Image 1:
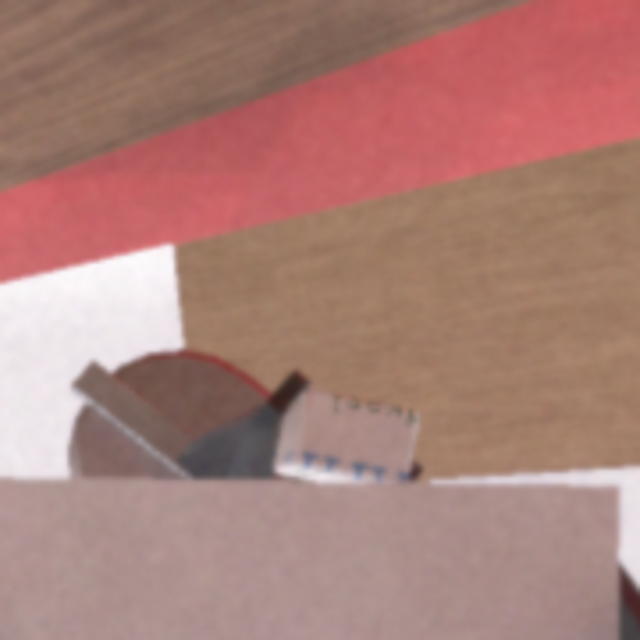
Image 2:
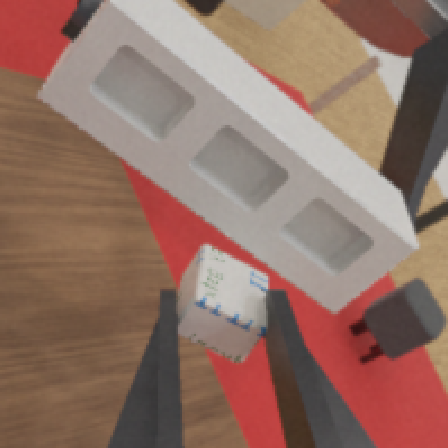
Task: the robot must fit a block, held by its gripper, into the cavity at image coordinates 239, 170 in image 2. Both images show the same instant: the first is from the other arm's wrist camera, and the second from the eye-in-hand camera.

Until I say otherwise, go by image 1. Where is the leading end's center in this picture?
x=358, y=437
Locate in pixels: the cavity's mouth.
x=254, y=587
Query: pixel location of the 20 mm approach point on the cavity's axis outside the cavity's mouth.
x=246, y=581
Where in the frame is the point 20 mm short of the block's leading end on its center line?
x=334, y=446
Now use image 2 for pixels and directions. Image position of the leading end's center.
x=224, y=276
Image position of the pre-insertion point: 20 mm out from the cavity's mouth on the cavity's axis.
x=238, y=214
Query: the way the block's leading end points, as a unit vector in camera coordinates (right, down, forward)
[0.12, -0.57, 0.81]
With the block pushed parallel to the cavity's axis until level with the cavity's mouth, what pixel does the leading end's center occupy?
x=225, y=271
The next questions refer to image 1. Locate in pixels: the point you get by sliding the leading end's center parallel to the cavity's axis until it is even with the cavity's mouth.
x=360, y=437
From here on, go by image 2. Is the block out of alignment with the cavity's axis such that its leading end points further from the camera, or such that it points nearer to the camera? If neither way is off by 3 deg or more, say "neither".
neither
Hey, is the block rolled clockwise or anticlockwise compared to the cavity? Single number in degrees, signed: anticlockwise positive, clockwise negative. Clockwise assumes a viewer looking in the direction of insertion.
11
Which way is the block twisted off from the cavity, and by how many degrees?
Counterclockwise, 11°
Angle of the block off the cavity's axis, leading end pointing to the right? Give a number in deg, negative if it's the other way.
2
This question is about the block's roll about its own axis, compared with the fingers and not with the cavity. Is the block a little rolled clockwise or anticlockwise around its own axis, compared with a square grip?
clockwise
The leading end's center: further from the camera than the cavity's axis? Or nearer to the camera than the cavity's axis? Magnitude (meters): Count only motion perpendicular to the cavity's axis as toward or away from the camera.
further, 0.0296 m
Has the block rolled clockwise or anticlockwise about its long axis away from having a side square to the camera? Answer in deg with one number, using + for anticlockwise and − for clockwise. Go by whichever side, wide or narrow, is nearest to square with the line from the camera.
-25
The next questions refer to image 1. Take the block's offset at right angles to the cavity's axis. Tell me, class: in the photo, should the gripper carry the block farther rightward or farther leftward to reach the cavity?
It should carry it farther leftward.
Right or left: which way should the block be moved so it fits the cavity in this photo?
left
